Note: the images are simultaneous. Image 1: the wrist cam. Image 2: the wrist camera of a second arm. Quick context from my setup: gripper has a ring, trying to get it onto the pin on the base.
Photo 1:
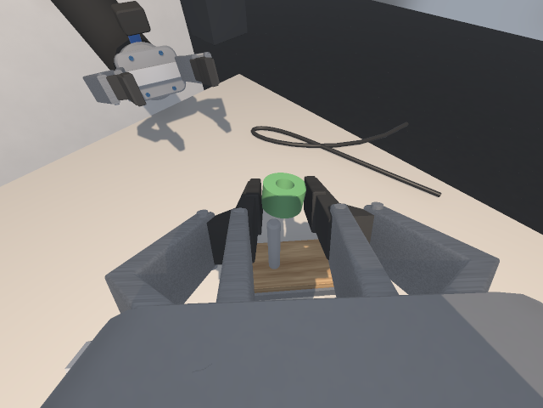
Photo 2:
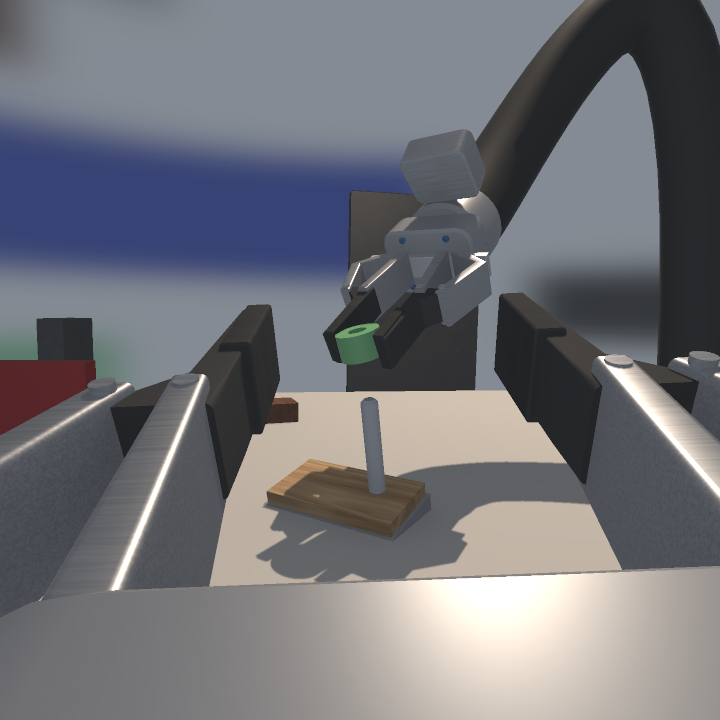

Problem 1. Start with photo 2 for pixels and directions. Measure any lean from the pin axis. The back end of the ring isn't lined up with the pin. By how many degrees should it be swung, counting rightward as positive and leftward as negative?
+9°
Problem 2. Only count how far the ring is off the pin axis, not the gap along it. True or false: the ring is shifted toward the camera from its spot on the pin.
False
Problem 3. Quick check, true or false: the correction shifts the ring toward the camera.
True
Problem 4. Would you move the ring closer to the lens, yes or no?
Yes
